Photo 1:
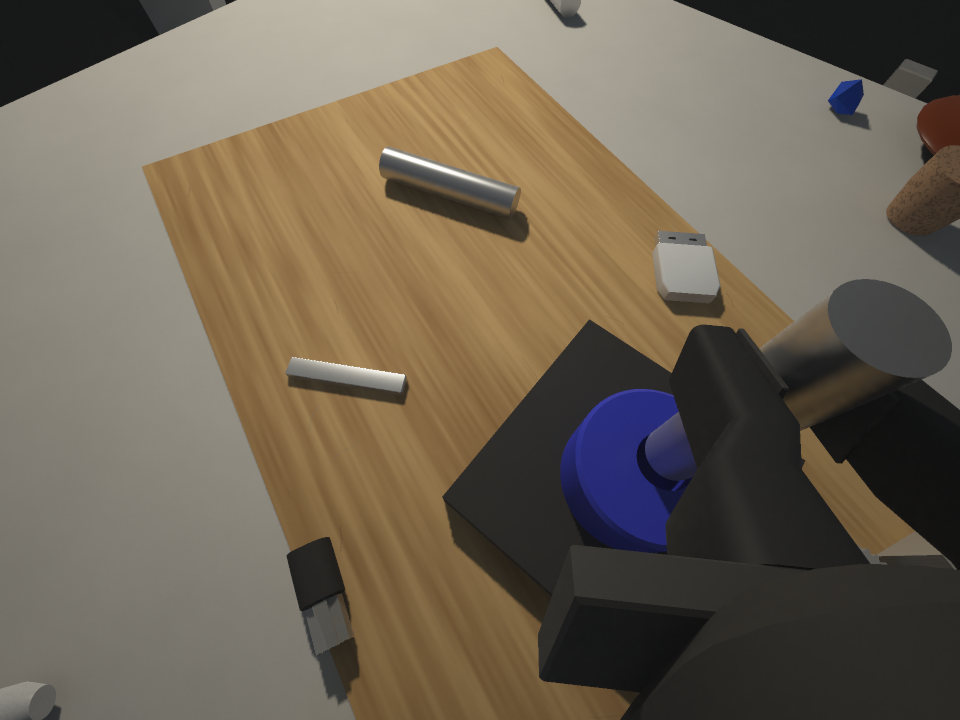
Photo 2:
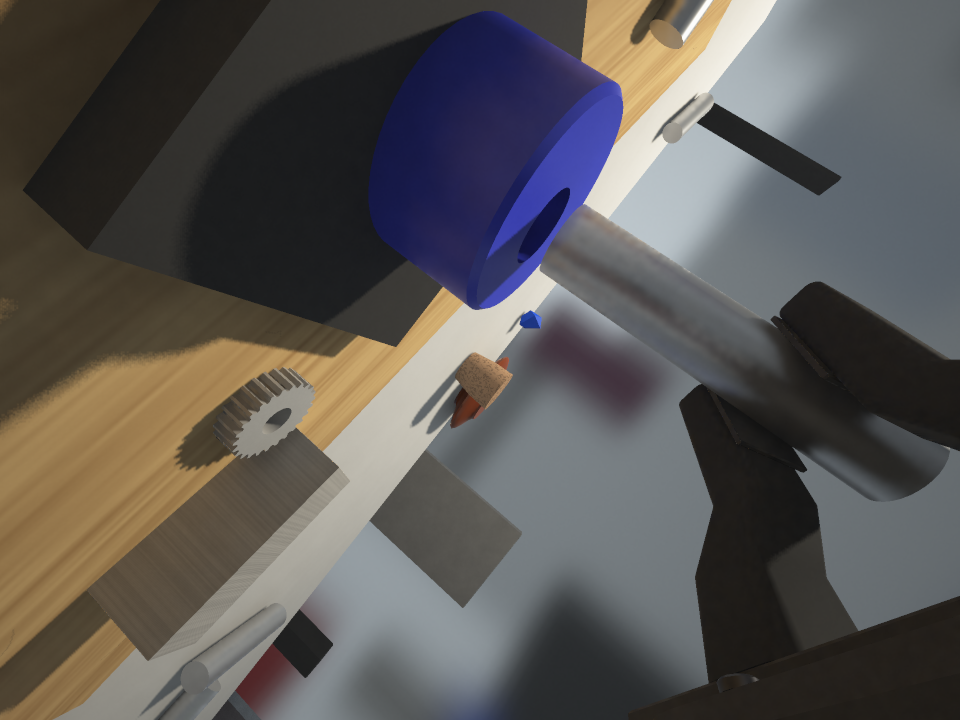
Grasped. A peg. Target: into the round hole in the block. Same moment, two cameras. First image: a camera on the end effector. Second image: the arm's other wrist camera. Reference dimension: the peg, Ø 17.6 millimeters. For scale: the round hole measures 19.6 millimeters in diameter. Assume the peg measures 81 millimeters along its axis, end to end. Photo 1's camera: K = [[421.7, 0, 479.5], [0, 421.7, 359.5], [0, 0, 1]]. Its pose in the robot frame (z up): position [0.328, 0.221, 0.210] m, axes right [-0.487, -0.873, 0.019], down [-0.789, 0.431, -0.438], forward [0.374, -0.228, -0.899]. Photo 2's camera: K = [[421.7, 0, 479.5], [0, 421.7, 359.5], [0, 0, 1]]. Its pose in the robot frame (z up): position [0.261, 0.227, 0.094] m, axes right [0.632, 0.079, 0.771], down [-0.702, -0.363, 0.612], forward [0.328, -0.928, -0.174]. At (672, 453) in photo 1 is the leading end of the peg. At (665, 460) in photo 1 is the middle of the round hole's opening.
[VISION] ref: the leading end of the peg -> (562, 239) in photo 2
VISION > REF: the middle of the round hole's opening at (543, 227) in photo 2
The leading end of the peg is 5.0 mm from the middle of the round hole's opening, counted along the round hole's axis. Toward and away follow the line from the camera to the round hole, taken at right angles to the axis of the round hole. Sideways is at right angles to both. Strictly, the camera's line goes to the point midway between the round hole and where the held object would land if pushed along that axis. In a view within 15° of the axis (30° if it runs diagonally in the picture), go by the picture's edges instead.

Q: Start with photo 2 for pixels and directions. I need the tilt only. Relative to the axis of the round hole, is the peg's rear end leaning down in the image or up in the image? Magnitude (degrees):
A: 1° up
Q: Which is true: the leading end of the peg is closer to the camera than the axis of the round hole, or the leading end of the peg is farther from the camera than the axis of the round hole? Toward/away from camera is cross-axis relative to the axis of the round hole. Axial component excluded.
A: farther
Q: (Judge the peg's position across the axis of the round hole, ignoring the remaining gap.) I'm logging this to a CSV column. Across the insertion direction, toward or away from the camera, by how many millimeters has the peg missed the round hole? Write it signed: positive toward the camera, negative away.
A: -1.4
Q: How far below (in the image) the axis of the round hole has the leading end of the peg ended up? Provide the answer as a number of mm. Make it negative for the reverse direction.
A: -0.2
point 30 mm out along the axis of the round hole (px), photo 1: (711, 436)
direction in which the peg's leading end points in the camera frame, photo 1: [0.00, 0.44, 0.90]
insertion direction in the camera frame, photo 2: [-0.77, -0.61, 0.17]
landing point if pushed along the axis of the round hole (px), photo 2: (545, 227)
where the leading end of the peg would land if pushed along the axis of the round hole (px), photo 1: (665, 456)
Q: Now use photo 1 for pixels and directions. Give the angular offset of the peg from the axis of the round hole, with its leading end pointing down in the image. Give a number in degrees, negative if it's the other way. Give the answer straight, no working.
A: 1
